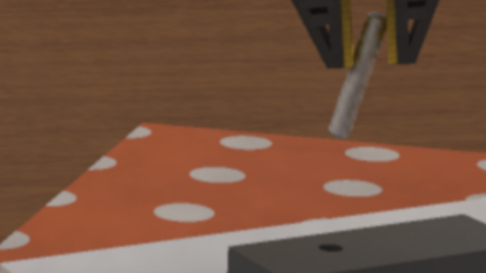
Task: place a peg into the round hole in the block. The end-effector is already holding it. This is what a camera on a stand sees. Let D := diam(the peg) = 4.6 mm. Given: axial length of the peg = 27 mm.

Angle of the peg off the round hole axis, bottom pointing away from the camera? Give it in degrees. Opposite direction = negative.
1

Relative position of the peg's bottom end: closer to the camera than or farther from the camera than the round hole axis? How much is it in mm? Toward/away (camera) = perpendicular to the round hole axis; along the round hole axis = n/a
1 mm farther

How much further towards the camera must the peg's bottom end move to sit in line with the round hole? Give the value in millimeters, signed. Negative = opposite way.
1

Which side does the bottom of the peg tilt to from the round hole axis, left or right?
left

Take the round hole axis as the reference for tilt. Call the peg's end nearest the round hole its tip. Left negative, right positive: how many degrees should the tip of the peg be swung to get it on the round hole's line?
15°

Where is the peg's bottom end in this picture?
[337, 135]

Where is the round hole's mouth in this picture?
[330, 247]

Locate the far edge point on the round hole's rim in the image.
[330, 244]

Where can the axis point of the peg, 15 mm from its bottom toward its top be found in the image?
[360, 68]

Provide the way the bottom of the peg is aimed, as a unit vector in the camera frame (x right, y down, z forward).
[-0.25, 0.92, 0.32]

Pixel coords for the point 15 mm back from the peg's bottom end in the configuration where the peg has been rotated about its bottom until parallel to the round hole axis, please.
[341, 64]

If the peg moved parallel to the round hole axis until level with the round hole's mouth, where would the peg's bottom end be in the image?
[331, 245]

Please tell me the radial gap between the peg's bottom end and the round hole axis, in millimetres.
1

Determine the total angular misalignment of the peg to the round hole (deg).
15
